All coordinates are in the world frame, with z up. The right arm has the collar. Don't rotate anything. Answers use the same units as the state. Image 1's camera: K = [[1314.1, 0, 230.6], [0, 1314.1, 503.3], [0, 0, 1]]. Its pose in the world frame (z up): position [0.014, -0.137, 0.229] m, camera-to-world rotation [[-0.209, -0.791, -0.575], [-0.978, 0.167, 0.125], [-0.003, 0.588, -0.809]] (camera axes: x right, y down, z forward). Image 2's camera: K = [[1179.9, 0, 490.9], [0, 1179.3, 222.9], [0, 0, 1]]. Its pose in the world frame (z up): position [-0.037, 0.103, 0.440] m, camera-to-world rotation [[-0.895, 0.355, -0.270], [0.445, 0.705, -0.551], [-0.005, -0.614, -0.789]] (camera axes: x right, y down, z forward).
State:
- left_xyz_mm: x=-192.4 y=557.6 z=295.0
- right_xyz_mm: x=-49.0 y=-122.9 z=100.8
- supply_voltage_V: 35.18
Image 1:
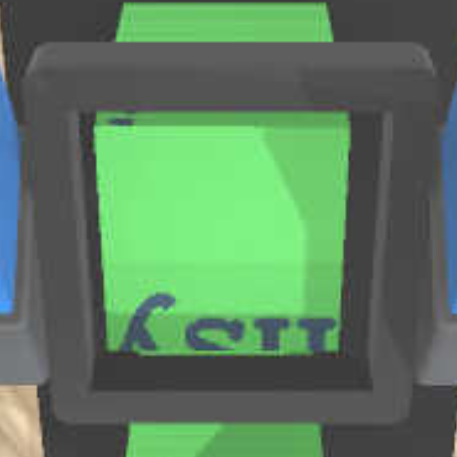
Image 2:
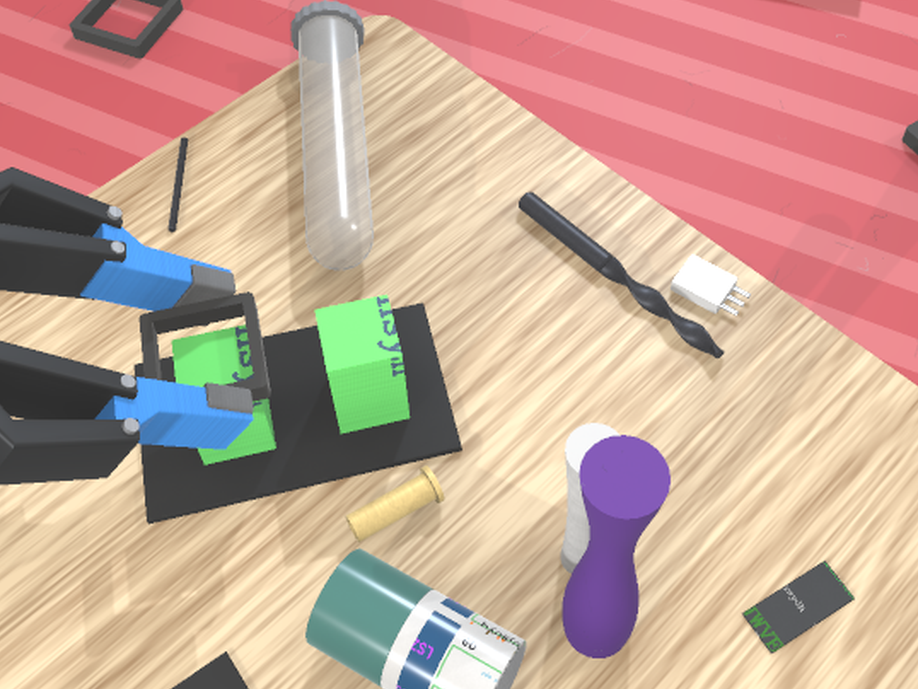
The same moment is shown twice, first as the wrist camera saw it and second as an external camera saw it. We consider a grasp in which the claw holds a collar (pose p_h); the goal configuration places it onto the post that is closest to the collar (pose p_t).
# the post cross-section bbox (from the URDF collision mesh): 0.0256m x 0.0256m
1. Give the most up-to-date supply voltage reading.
35.18 V
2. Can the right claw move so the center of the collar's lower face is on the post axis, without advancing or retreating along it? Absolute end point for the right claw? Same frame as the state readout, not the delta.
x=-50.8 y=-121.6 z=100.8
